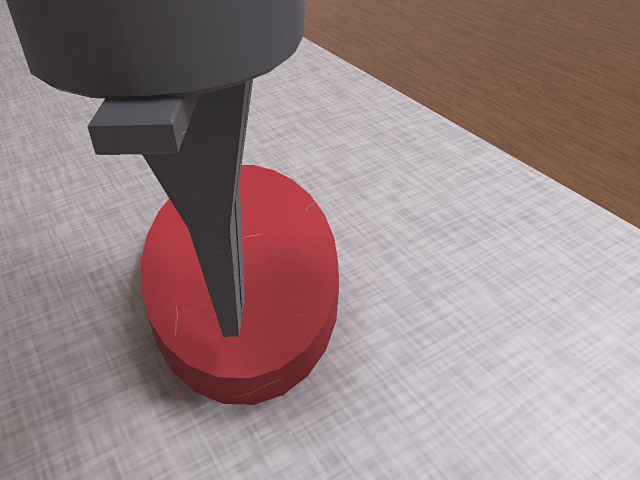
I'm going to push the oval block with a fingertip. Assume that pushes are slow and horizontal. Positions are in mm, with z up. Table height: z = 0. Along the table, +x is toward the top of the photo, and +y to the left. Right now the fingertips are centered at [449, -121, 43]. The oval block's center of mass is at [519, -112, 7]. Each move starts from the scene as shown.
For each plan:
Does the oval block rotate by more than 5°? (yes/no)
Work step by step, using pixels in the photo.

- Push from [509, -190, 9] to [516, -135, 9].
Center of mass: [240, 262]
Path: [422, 270] to [294, 263]
The line of the push goes through the center of mass.
That leaves almost no lever to turn it.
Answer: no

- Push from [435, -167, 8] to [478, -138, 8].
Center of mass: [240, 262]
Path: [382, 421] to [298, 328]
Looking along the push, its line passes 1 mm left of the center of mass.
That leaves almost no lever to turn it.
Answer: no

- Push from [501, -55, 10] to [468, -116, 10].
Center of mass: [240, 262]
Path: [99, 287] to [237, 345]
Looking along the push, its line passes 43 mm right of the center of mass.
Pushing on the right turns it counterclockwise.
Answer: yes

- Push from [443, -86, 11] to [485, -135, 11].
Center of mass: [240, 262]
Path: [142, 401] to [290, 310]
Looking along the push, its line passes 41 mm right of the center of mass.
Pushing on the right turns it counterclockwise.
Answer: yes

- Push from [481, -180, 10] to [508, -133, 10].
Center of mass: [240, 262]
Path: [407, 316] to [287, 274]
The line of the push goes through the center of mass.
That leaves almost no lever to turn it.
Answer: no
